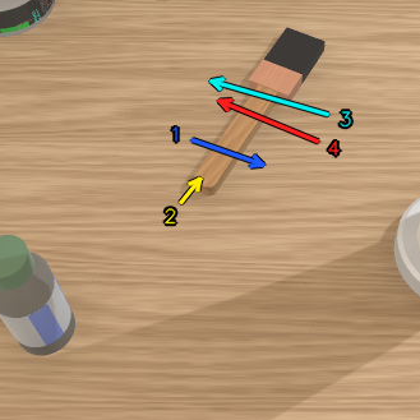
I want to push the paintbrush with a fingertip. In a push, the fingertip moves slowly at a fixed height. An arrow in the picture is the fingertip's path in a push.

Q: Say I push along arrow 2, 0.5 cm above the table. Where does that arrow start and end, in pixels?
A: From (181, 202) to (200, 179)

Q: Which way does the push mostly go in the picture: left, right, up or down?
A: up

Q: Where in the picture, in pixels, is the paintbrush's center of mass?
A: (265, 96)

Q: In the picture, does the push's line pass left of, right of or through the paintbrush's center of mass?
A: Through it

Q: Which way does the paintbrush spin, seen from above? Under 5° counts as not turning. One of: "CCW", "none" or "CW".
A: none
